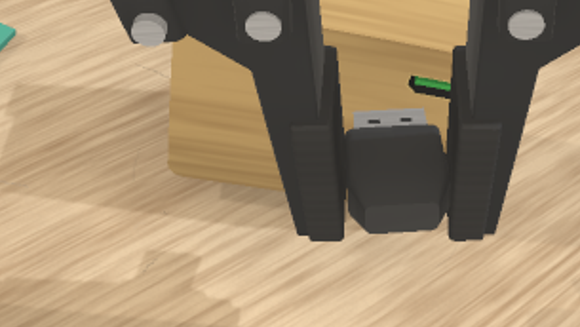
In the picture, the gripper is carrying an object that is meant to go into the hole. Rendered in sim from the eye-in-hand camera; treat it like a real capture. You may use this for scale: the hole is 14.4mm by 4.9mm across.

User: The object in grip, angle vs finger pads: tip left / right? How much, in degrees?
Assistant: 4.4 degrees left
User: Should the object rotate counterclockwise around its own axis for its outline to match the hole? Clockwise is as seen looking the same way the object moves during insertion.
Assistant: No
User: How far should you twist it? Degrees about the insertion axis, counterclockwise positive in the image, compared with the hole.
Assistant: -15.1
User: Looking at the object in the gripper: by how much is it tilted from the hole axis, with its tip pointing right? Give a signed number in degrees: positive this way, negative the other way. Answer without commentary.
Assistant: -4.9
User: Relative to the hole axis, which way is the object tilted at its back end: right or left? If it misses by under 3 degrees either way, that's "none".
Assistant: Right
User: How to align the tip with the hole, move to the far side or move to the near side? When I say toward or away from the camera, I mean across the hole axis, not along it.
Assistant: Far side
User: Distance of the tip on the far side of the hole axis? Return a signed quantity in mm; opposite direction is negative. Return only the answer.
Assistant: -3.7
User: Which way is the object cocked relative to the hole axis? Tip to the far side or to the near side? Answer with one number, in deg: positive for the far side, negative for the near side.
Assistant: +15.2
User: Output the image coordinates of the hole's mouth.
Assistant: (440, 89)
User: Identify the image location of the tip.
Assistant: (388, 118)
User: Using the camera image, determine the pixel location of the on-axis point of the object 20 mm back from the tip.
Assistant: (396, 178)
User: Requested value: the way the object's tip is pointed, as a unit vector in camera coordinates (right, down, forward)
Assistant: [-0.07, -0.65, 0.76]
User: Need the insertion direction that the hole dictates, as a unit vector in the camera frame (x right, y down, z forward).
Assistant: [0.00, -0.83, 0.56]
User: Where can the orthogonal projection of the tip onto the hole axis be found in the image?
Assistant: (443, 129)
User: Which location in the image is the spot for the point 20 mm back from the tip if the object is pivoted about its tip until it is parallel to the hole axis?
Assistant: (388, 199)
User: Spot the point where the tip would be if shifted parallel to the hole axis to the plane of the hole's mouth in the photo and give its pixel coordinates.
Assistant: (388, 78)
